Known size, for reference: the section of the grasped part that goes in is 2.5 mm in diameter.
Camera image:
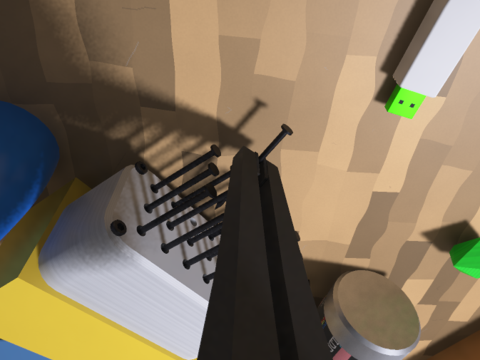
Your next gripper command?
Tilt the grasped part's rear end 15.6° down in the image and 8.0° away from the camera, pivoting on its tip. Then push it straight in.
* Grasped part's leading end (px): [214, 209]
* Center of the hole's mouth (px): [193, 221]
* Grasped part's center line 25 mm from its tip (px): [247, 172]
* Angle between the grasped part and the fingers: 90.0°
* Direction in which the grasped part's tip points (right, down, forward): [-0.63, 0.64, 0.43]
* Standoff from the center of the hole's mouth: 12 mm
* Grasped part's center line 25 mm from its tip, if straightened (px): [260, 184]
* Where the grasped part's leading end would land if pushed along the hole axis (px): [193, 221]
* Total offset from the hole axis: 0 mm
